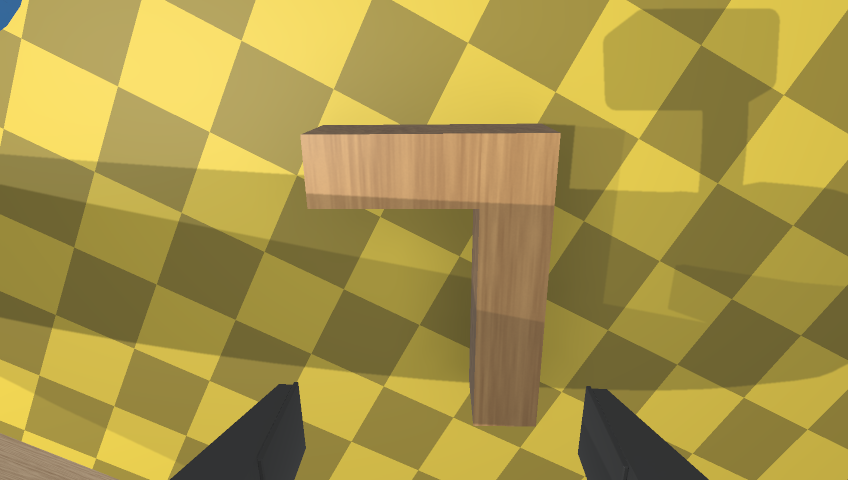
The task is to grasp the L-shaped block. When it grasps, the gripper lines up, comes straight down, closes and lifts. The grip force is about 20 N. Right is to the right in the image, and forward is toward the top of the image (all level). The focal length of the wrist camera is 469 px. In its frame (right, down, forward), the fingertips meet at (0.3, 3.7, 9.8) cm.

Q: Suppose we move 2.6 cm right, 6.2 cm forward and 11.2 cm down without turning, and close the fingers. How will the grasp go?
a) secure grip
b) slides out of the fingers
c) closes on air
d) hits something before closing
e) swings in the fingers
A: c

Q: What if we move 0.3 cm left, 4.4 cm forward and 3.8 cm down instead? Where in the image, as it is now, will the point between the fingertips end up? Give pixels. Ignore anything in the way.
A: (429, 170)

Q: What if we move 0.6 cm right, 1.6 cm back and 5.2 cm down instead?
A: (459, 348)
